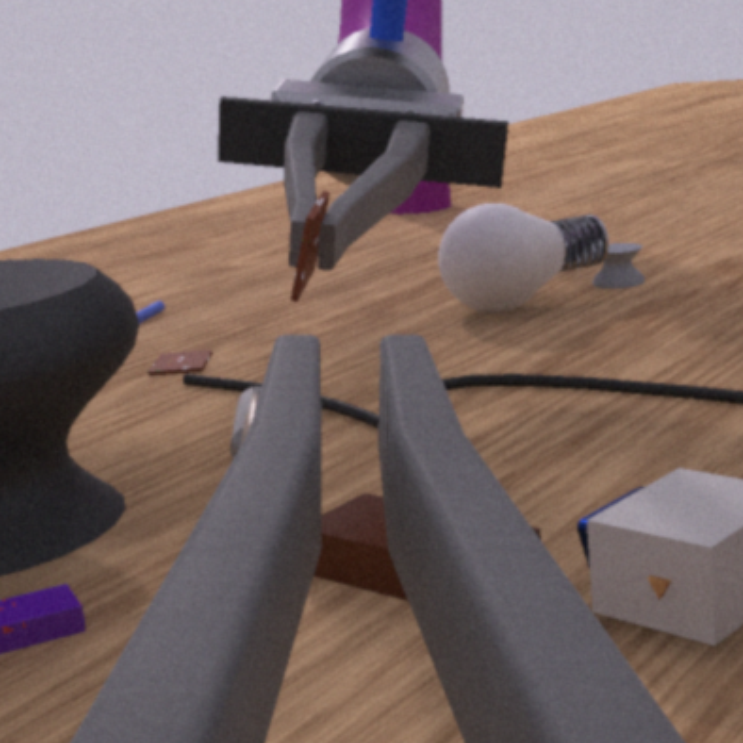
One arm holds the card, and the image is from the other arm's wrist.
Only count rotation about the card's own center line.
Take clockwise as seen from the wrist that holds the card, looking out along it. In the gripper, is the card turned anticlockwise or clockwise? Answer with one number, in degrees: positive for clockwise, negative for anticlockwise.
-7
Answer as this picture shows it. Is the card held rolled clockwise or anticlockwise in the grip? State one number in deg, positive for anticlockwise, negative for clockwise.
-7
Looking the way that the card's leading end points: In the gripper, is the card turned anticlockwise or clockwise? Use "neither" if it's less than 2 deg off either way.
Anticlockwise
